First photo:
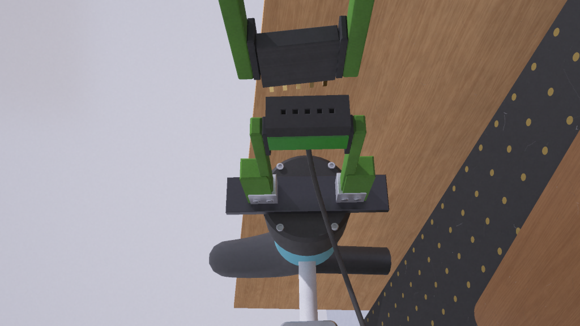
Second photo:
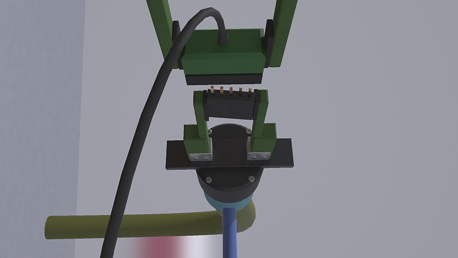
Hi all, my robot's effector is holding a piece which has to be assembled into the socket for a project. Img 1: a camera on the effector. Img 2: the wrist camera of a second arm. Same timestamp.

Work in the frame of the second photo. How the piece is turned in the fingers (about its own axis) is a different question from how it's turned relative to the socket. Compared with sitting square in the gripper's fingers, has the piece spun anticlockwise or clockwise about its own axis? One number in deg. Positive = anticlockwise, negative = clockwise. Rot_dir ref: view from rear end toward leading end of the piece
6
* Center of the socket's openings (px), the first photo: (307, 111)
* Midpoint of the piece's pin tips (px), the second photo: (231, 88)
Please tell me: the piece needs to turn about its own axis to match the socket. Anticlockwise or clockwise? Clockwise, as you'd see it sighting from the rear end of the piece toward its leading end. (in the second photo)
Clockwise
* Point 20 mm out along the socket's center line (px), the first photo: (307, 85)
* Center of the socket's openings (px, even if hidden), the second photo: (223, 70)
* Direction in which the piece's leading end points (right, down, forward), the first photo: [0.03, 0.35, 0.94]
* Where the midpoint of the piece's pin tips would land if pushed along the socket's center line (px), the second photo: (231, 70)
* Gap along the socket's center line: 18.3 mm
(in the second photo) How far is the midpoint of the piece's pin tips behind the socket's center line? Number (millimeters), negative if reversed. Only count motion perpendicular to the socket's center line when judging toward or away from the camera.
0.3
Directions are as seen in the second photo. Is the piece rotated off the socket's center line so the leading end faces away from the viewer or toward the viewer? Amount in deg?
Away, 2°
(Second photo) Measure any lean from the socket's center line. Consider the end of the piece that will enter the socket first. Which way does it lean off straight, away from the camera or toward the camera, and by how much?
Away from the camera, 2°
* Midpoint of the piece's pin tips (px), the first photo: (298, 87)
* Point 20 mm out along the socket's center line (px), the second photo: (224, 90)
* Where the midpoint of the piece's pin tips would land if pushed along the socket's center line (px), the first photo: (298, 111)
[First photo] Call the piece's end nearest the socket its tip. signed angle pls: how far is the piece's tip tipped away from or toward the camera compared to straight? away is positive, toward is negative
+2°
